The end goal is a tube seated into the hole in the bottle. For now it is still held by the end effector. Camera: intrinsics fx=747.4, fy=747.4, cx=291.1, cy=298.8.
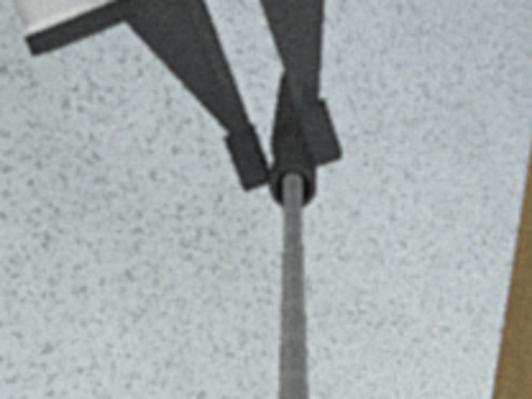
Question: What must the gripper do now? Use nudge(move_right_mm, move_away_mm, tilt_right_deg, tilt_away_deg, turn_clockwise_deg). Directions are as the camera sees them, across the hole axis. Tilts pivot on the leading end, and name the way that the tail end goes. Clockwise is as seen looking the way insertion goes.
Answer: nudge(0.2, 2.2, -1, 2, 0)
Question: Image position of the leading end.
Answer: (292, 181)
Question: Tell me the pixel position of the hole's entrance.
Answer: (292, 188)
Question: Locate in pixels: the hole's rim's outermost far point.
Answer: (292, 205)
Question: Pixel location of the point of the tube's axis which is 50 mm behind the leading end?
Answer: (293, 252)
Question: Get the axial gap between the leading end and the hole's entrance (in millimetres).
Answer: 0.2 mm
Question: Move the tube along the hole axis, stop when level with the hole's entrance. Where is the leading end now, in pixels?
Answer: (292, 181)
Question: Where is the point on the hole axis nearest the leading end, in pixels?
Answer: (292, 188)
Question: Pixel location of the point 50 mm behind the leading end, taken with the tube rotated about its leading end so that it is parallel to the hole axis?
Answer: (288, 258)
